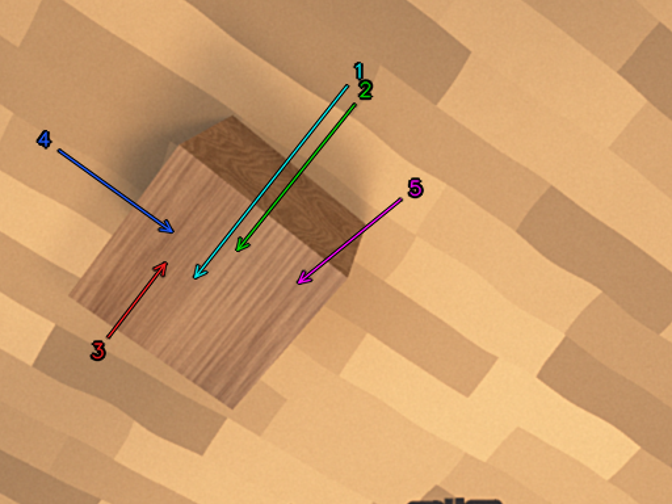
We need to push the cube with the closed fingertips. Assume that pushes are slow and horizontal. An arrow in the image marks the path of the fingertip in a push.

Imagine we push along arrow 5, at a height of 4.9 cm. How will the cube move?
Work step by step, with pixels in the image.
The push goes from (400, 199) to (299, 282).
In the image, it goes mostly left.
The center of mass is at (232, 256). Projected to the push's height, it's at (215, 277).
The push's line passes below the center of mass.
Pushing left, below the center of mass, turns it clockwise.
Answer: It slides, and turns clockwise by about 25° (seen from above).
